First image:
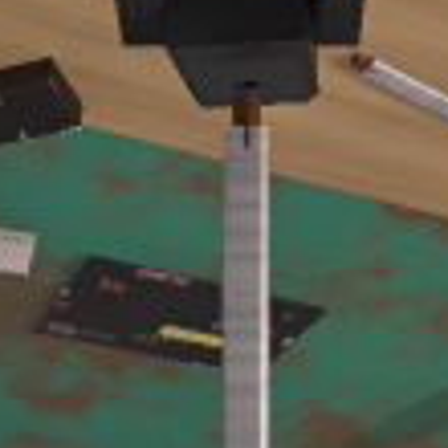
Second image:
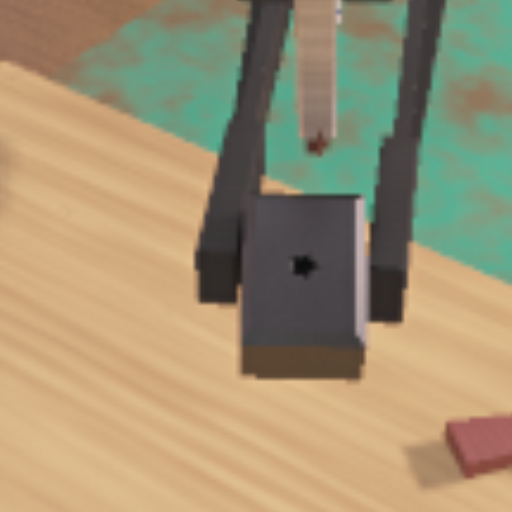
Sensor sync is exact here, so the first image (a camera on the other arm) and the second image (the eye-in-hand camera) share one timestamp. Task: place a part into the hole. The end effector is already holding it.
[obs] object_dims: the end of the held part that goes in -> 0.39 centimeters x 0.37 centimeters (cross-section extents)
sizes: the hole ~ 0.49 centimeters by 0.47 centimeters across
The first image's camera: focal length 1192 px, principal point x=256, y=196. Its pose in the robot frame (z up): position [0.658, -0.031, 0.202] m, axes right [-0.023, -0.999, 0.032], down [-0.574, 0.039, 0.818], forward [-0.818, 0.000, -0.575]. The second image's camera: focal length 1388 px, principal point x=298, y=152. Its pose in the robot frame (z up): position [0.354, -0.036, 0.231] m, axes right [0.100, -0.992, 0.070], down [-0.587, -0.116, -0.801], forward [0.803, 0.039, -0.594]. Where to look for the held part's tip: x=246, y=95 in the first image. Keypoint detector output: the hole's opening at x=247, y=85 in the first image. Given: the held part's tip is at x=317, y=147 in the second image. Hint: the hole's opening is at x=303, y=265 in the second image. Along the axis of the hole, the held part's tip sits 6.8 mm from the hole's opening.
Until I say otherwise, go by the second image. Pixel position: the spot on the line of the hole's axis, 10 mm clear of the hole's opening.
x=305, y=237

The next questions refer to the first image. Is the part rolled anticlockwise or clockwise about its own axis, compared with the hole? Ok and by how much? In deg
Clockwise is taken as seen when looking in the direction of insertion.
Unclear from this view: probably between 20 deg clockwise and 30 deg anticlockwise. A closer look or another angle would help.

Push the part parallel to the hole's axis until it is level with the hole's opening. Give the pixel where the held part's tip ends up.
x=244, y=47

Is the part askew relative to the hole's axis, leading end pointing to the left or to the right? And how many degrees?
Right, 2 deg

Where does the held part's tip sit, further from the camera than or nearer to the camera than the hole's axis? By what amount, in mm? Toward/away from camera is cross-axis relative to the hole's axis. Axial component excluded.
Nearer, 17.9 mm

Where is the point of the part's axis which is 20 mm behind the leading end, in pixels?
x=245, y=243

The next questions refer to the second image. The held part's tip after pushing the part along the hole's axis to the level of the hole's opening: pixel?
x=315, y=168

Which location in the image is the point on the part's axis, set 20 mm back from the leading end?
x=316, y=80

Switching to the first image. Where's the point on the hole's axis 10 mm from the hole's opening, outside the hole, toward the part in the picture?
x=249, y=150

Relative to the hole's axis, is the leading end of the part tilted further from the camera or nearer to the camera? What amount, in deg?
0 deg

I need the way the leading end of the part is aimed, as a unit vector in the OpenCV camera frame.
[0.00, -0.98, 0.19]
